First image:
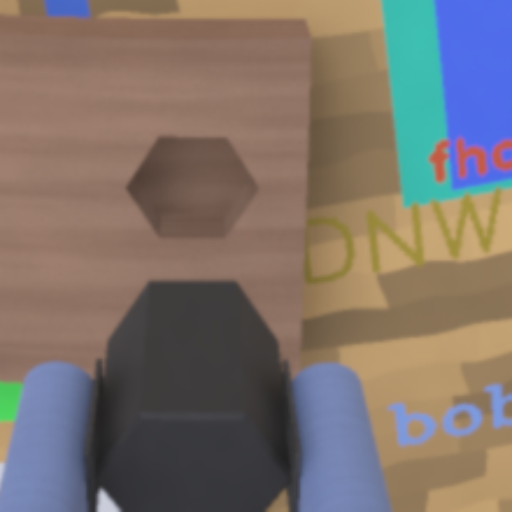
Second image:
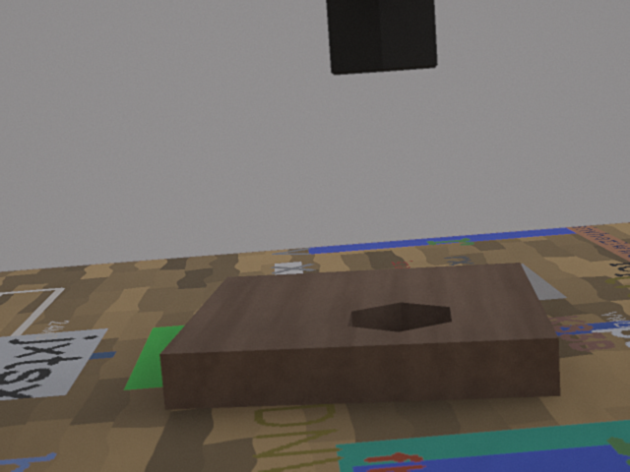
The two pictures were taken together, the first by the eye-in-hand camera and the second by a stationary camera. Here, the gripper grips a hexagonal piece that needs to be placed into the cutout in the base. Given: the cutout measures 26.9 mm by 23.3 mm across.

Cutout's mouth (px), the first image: [192, 188]
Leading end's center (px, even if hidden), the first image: [193, 338]
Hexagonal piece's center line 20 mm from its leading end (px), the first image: [192, 412]
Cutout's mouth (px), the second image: [399, 316]
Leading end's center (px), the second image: [385, 71]
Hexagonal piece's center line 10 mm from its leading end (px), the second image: [382, 25]
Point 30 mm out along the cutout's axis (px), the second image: [392, 187]
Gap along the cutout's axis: 55.8 mm
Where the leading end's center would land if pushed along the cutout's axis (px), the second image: [399, 316]
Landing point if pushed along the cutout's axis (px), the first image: [193, 189]
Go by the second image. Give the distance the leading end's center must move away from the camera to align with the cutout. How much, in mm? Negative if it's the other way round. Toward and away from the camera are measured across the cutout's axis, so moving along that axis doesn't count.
0.1
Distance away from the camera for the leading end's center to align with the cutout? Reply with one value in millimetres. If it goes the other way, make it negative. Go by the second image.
0.1
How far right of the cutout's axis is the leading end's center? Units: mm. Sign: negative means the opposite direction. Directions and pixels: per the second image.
-0.1
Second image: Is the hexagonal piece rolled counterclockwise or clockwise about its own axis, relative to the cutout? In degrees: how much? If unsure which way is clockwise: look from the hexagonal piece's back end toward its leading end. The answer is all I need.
0°
